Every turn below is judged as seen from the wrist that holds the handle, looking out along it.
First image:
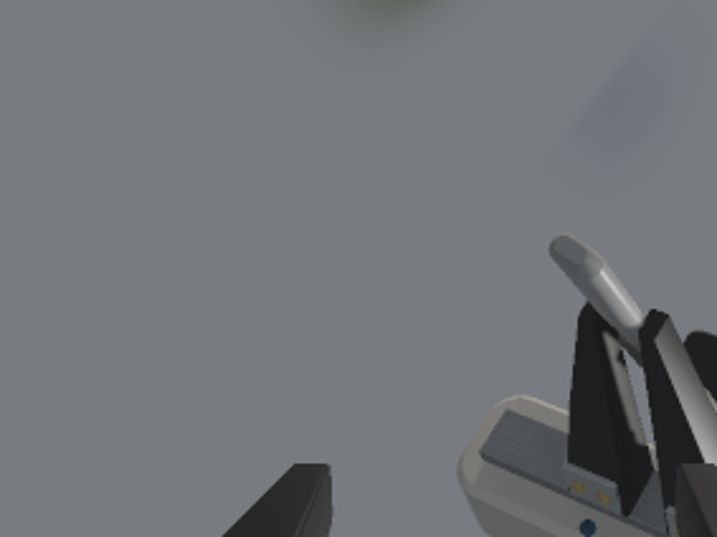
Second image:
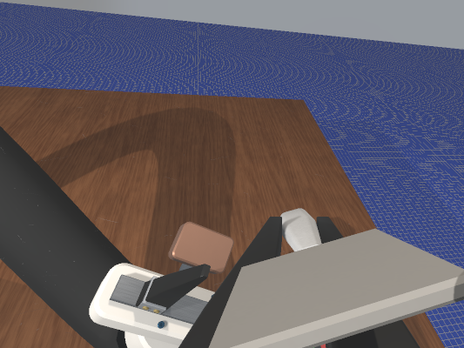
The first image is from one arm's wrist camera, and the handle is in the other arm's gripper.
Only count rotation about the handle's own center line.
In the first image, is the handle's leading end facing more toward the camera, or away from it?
toward

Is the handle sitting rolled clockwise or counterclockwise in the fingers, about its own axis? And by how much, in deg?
counterclockwise, 15°

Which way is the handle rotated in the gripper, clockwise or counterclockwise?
counterclockwise
